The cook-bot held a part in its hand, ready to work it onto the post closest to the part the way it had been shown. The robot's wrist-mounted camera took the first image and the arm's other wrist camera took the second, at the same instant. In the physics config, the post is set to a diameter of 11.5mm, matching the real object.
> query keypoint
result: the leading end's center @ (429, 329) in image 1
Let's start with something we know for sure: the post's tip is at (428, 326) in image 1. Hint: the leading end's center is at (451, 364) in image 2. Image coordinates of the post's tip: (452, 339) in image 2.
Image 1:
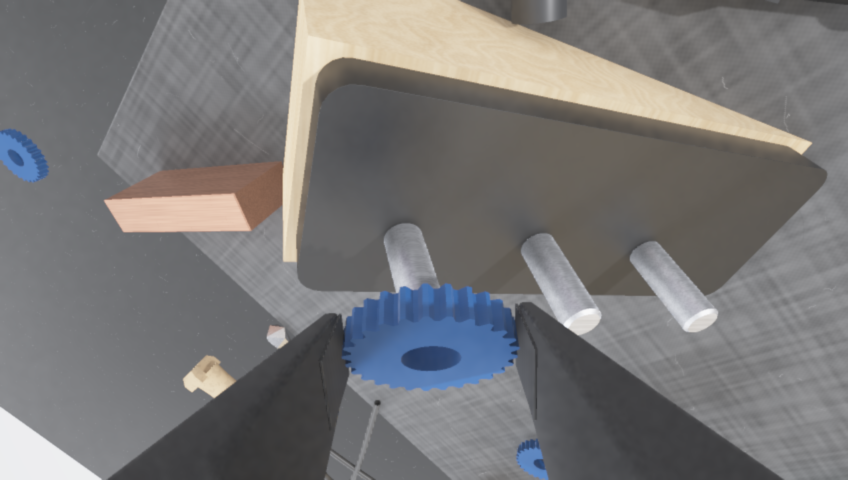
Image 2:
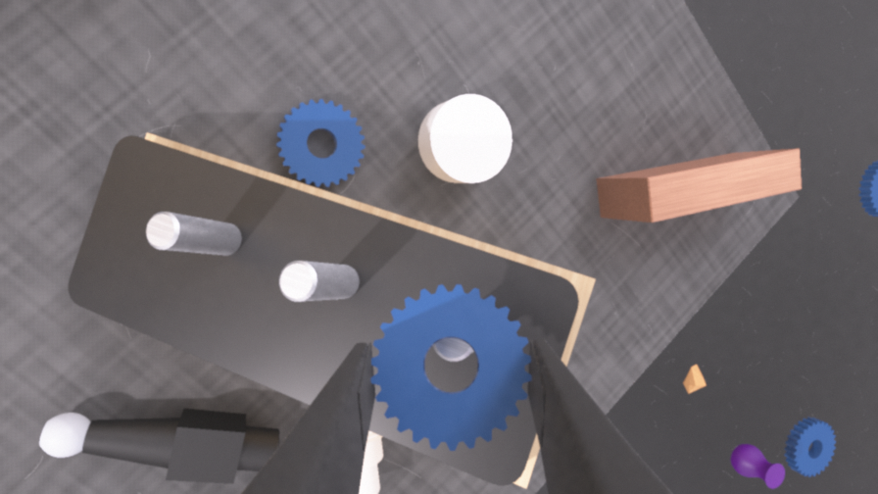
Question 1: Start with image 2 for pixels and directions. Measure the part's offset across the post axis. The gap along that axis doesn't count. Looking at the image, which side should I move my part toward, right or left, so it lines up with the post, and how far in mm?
Left, 0.6 mm
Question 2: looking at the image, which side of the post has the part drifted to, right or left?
right
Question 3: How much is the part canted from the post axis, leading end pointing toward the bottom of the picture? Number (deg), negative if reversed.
8
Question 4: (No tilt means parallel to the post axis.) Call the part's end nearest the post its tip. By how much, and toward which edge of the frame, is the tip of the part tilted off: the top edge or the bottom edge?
8° toward the bottom edge
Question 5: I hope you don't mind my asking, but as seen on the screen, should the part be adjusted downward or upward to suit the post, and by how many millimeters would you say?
Upward, 5.8 mm
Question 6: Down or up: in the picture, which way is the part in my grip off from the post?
down
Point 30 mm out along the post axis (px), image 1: (463, 446)
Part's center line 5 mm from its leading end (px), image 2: (451, 364)
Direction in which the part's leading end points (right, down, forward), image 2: [0.01, 0.22, 0.98]
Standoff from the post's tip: 0.48 cm
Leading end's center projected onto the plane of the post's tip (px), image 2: (454, 362)
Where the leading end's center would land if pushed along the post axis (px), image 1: (425, 313)
